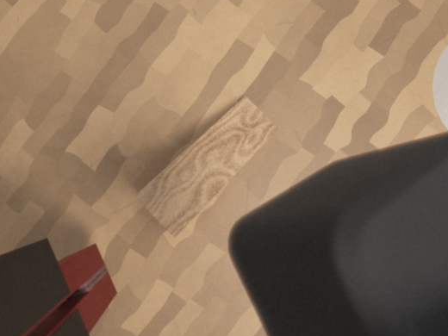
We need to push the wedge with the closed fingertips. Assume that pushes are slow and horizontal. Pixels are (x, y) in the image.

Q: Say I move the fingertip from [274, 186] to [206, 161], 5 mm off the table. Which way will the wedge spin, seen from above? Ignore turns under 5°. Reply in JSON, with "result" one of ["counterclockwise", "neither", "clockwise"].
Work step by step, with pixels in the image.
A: In the image, it goes mostly left.
The center of mass is at [197, 175].
The push's line passes above the center of mass.
Pushing left, above the center of mass, turns it counterclockwise.
Answer: {"result": "counterclockwise"}
